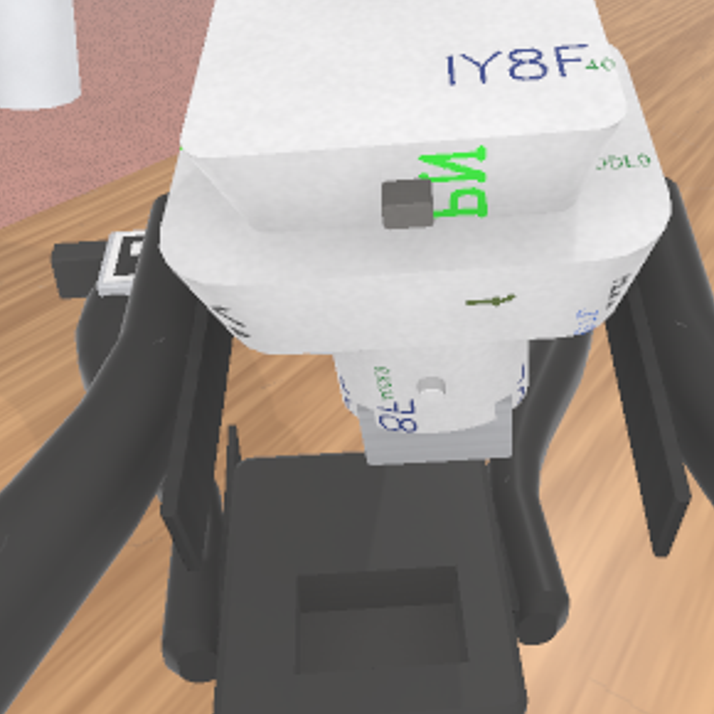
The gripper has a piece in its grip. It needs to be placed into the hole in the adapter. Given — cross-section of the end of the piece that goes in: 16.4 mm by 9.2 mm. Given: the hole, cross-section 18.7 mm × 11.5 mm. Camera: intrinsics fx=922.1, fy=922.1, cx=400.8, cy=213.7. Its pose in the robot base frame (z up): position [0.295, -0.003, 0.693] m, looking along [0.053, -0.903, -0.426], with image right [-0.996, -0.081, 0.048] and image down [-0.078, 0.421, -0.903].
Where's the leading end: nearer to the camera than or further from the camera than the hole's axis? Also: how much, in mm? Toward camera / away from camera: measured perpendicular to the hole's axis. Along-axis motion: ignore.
further, 16 mm
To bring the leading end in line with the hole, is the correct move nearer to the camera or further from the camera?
nearer
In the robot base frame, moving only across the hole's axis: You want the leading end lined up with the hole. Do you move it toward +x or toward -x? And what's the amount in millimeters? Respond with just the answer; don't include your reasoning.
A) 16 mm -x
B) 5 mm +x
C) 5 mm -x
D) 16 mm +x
B
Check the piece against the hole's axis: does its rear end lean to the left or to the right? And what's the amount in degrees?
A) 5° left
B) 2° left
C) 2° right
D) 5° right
A
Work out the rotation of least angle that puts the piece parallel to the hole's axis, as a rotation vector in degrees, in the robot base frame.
[7, -4, 1]
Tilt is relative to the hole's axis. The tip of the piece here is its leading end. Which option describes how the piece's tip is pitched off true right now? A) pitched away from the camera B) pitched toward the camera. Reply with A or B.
A
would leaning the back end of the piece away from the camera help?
yes
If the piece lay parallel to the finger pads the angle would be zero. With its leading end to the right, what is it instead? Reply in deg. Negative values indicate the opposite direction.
3
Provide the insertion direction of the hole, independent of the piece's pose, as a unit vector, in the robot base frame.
[-0.03, -0.21, -0.98]
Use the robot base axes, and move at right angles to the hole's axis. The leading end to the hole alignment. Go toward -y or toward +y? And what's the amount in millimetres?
+y, 16 mm
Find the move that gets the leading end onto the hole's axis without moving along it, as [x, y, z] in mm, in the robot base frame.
[5.3, 16.1, -3.6]
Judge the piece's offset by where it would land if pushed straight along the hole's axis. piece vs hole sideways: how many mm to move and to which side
6 mm, left
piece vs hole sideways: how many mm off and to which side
6 mm, right
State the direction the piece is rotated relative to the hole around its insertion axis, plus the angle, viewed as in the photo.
clockwise, 4°
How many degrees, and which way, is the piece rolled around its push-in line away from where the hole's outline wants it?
4° clockwise.
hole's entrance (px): [379, 617]
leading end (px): [438, 428]
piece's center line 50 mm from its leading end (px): [402, 76]
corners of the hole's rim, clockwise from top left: [296, 575], [456, 565], [469, 662], [294, 674]
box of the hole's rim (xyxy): [294, 565, 469, 674]
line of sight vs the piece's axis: 33°
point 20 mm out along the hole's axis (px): [377, 509]
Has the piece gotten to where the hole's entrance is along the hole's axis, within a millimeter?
no
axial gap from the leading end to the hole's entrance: 13 mm
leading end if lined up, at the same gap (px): [378, 550]
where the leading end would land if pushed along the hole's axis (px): [435, 496]
